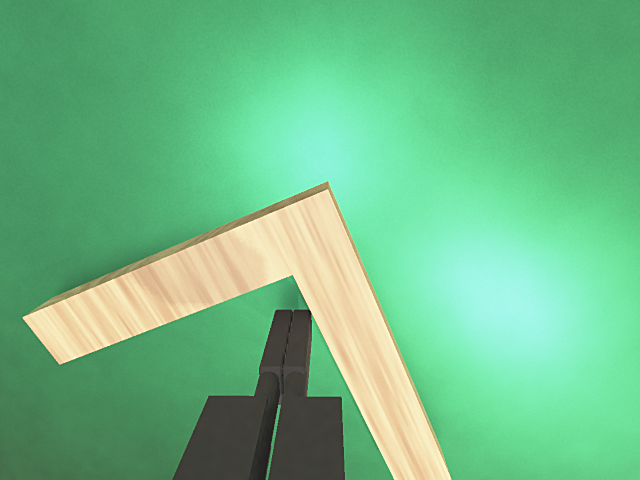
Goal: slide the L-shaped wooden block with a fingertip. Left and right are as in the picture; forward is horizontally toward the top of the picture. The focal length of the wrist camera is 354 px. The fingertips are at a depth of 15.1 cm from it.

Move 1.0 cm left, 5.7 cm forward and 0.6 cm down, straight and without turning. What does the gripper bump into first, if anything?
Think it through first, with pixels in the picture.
Path of the gripper's tip: (293, 325) to (266, 188)
Height above the table: 1.0 cm to 0.4 cm
After 0.9 cm, a finger hits the L-shaped wooden block at (306, 301).
Answer: The L-shaped wooden block

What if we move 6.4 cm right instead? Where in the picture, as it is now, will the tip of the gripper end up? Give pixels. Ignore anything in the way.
(444, 327)

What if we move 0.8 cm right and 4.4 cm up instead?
(306, 405)

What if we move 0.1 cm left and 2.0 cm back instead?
(291, 363)
